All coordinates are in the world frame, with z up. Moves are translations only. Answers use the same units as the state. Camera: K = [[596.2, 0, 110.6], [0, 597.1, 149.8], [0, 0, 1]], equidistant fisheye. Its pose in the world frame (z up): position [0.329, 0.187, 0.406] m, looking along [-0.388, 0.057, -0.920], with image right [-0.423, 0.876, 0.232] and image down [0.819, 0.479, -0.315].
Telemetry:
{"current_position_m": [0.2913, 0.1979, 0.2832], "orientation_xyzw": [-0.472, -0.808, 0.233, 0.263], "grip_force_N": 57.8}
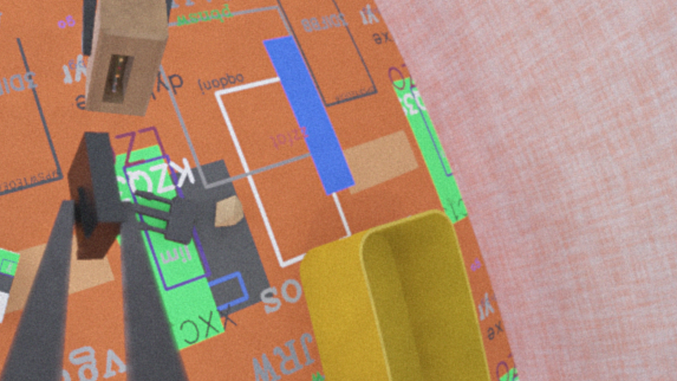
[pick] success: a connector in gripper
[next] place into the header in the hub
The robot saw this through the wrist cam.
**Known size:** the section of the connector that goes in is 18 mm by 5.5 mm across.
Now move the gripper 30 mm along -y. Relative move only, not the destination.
[0.0000, -0.0300, 0.0000]

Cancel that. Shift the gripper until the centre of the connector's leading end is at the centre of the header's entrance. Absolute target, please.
[0.2647, 0.1962, 0.2720]
